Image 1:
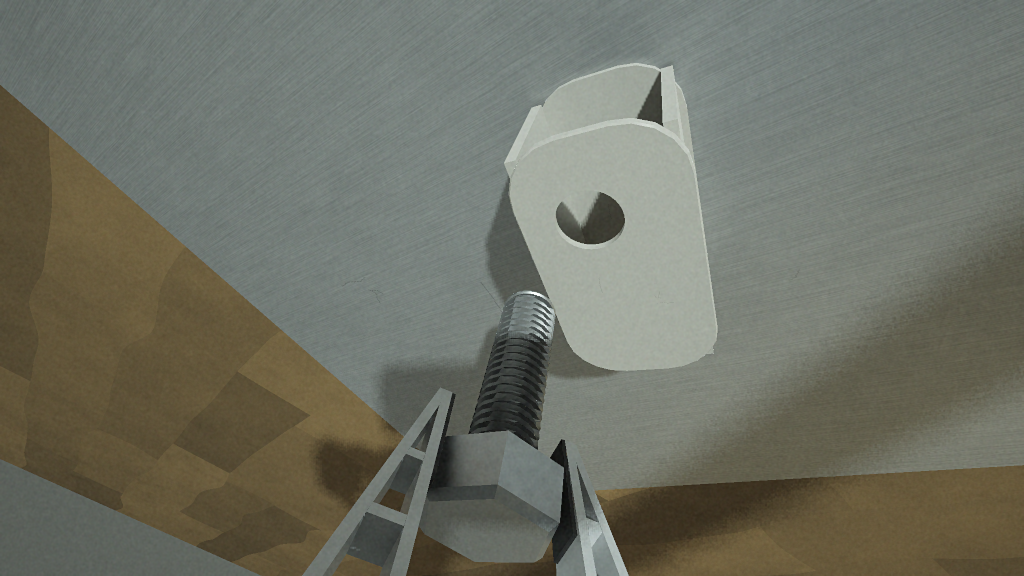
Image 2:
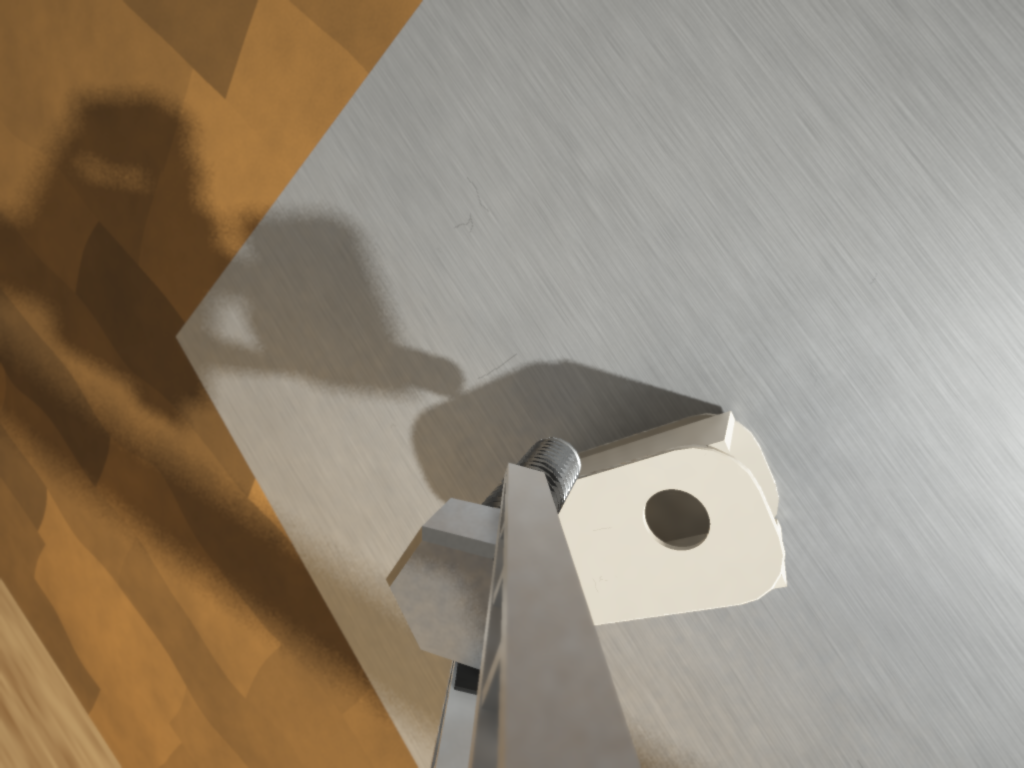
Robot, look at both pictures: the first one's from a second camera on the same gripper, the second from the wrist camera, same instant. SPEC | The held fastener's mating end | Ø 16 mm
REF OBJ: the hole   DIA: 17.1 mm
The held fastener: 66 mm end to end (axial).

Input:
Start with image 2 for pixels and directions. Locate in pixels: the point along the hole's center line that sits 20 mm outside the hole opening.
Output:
(663, 555)
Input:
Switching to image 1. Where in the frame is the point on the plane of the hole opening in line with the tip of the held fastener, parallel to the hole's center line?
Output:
(530, 308)
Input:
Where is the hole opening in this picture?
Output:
(589, 221)
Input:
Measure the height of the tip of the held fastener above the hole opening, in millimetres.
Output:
1.0
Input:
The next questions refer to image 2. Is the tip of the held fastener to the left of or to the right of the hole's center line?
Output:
Left
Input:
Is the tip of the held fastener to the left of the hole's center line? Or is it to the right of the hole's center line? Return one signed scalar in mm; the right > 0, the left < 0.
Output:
-34.1
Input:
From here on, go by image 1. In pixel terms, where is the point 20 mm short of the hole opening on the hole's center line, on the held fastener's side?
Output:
(579, 272)
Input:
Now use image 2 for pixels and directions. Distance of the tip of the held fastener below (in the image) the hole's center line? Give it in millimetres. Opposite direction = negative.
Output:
-11.1
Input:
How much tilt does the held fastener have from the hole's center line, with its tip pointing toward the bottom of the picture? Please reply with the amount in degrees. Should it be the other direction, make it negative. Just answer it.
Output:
-2.9
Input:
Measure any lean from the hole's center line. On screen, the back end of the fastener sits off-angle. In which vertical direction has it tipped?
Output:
Down
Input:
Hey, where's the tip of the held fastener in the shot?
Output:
(554, 462)
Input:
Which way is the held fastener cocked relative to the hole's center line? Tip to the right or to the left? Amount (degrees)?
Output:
6.3° left
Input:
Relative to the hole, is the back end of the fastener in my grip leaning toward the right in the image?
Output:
Yes
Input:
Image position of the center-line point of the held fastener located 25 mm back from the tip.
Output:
(528, 500)
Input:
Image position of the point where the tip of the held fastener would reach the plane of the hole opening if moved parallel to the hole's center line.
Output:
(555, 461)
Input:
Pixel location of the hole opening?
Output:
(675, 520)
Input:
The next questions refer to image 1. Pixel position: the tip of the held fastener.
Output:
(529, 310)
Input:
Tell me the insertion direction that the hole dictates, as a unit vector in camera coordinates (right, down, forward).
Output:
[0.22, -0.66, 0.72]
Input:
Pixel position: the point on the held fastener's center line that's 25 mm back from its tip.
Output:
(517, 371)
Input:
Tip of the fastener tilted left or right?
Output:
Left
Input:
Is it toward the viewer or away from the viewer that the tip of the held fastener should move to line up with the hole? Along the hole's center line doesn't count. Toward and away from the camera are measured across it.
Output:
Toward
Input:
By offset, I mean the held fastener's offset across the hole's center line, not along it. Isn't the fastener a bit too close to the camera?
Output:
No
